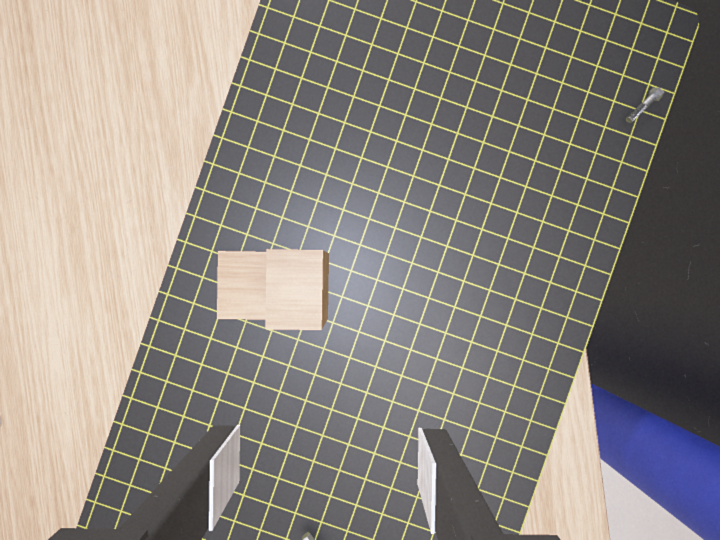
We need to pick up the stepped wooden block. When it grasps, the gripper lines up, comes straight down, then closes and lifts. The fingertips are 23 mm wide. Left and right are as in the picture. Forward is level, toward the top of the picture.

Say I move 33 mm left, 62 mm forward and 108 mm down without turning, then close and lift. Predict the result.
The fingers miss it, and close on air.

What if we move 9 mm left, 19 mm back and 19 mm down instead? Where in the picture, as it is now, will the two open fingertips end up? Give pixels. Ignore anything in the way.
(233, 476) and (392, 478)

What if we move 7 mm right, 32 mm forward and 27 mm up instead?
(235, 393) and (451, 396)

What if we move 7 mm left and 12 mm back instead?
(223, 484) and (401, 486)
